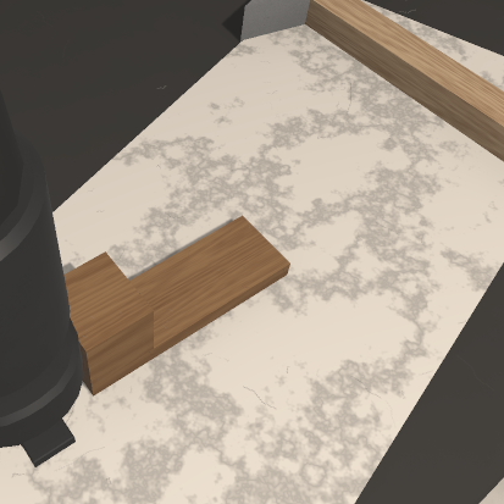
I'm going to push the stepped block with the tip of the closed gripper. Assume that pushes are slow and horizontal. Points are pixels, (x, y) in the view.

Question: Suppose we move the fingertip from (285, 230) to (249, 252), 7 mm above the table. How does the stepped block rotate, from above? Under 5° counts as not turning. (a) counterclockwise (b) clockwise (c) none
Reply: c
